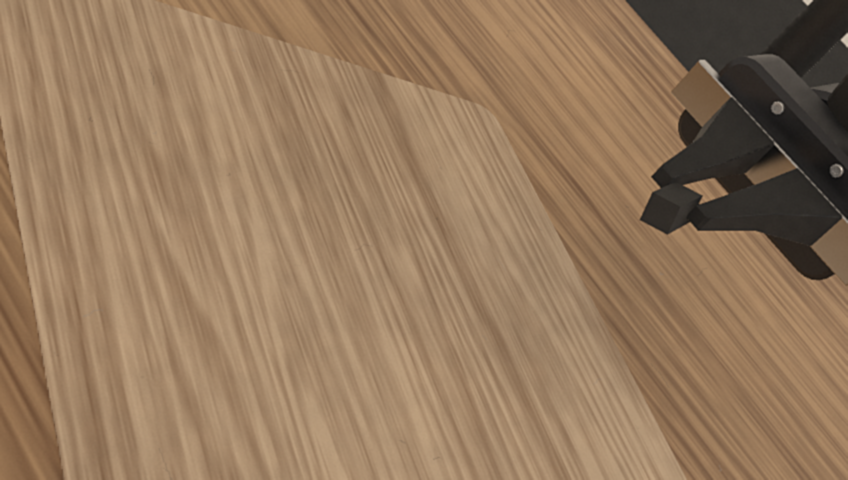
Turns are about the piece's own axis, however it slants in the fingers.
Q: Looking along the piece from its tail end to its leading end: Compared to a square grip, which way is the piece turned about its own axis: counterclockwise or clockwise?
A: Clockwise
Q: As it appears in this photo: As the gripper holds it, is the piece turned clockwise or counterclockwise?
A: Counterclockwise
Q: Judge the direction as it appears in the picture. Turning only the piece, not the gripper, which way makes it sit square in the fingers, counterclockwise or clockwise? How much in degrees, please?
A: Clockwise, 20 degrees
